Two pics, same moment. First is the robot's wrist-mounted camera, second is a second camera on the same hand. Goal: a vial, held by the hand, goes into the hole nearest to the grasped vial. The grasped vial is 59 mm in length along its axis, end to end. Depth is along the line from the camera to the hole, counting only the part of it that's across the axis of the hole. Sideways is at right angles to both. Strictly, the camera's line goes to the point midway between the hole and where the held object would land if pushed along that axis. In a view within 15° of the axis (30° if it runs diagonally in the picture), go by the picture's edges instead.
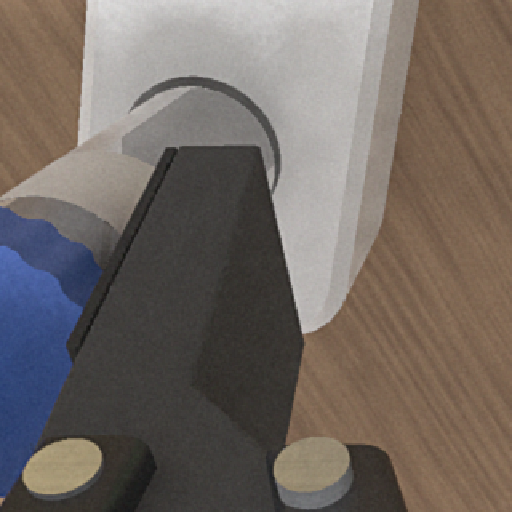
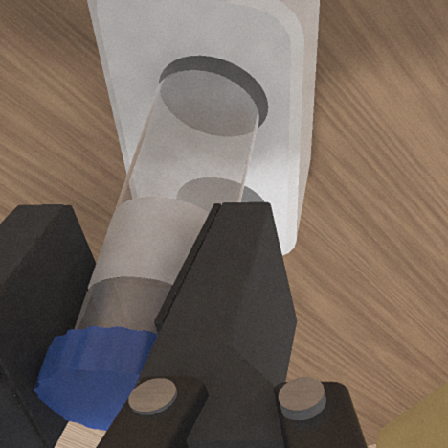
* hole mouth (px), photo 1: (201, 154)
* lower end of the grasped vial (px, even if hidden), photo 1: (201, 158)
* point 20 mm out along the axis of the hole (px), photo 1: (143, 210)
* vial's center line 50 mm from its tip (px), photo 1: (13, 325)
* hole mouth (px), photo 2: (214, 98)
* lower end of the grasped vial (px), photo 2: (209, 105)
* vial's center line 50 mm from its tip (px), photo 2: (139, 351)
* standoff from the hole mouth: 2 mm
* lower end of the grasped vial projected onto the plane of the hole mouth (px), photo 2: (211, 98)
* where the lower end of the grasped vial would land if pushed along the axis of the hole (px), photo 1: (206, 153)
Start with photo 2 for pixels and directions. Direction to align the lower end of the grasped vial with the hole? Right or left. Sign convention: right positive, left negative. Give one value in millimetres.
1
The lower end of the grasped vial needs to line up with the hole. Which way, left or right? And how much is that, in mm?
right, 1 mm
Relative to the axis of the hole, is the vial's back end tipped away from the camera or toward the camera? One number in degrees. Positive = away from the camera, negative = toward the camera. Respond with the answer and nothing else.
1
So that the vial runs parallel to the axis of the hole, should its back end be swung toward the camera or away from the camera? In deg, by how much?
toward, 1 degree
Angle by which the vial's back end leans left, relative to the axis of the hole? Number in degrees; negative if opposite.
-1
